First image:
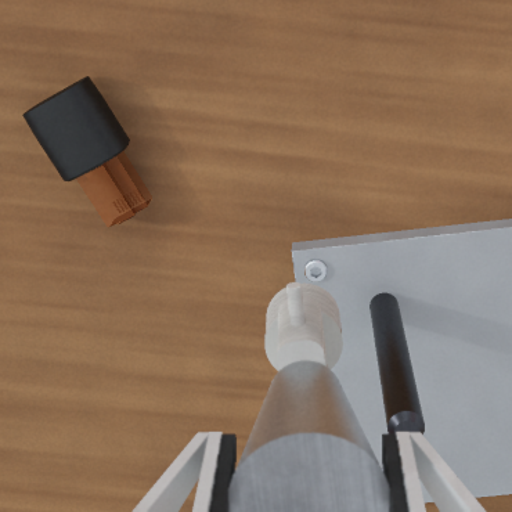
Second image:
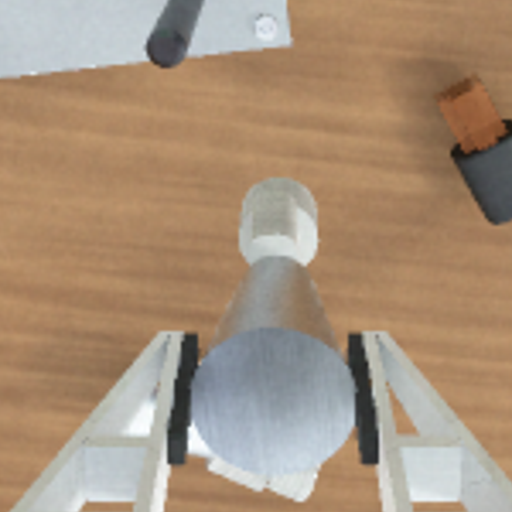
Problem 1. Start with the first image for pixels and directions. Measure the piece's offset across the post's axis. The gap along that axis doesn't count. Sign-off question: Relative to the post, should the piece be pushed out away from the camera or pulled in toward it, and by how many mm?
Out away from the camera, 29.5 mm
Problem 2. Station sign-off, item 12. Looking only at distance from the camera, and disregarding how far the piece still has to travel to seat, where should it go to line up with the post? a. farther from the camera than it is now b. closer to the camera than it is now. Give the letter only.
a
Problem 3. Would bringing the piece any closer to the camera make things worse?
Yes
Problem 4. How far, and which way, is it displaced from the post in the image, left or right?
17.2 mm left
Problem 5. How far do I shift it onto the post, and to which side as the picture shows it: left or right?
17.2 mm to the right
